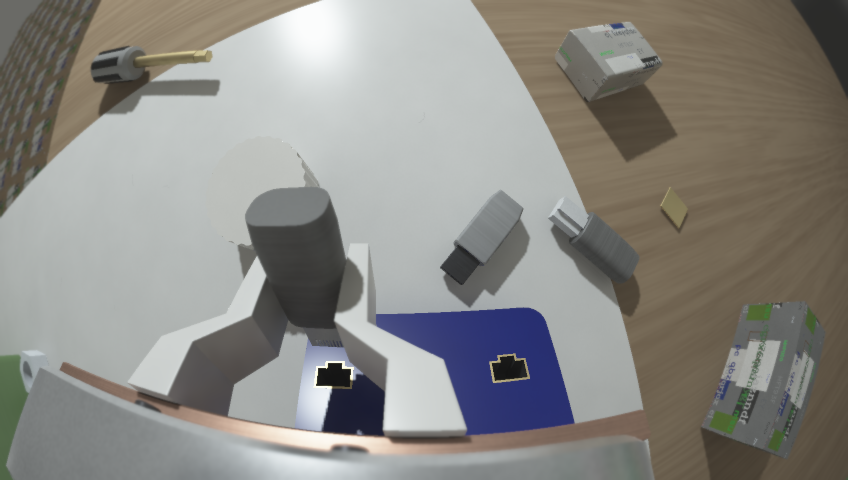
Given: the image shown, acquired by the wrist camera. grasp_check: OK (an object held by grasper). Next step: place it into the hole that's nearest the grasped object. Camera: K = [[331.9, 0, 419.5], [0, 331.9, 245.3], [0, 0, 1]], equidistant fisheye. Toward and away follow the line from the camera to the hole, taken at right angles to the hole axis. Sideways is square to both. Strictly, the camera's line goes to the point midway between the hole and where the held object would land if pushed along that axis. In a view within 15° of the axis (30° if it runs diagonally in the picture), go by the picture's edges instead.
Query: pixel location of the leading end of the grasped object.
(332, 337)

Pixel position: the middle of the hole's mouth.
(333, 377)

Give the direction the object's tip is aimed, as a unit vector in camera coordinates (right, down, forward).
[0.00, 0.73, 0.69]

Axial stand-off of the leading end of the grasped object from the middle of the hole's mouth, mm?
21.3 mm

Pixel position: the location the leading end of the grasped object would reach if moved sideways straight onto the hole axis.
(318, 347)

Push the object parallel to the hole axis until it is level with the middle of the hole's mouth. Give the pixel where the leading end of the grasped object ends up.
(345, 368)

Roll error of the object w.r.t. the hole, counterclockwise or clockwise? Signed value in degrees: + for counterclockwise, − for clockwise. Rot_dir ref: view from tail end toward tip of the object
-3

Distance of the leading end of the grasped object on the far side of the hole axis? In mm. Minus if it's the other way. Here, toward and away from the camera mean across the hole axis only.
+1.2

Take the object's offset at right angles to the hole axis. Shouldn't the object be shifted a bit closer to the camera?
Yes

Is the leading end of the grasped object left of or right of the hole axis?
Right

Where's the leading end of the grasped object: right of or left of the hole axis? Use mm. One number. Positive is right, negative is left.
+5.2

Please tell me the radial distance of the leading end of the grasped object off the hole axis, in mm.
5.3 mm
